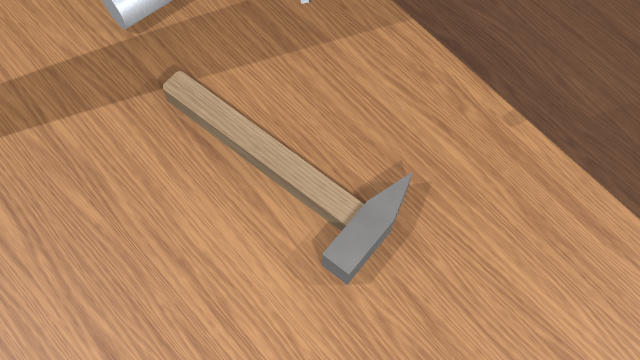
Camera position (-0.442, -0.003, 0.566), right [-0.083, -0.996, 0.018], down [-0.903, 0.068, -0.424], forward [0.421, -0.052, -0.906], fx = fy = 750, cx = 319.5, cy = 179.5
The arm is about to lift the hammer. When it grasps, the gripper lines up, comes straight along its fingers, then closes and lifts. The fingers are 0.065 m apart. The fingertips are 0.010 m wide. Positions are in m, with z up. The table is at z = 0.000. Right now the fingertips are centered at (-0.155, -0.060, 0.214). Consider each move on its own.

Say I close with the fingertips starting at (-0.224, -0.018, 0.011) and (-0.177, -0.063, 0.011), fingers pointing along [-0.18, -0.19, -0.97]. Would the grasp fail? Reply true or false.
false

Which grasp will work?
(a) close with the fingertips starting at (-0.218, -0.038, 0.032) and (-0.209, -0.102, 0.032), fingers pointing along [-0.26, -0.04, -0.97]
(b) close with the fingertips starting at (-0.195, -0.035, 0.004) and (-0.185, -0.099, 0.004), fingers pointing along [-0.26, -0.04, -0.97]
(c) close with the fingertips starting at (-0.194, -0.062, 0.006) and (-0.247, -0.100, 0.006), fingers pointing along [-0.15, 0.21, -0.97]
(c)
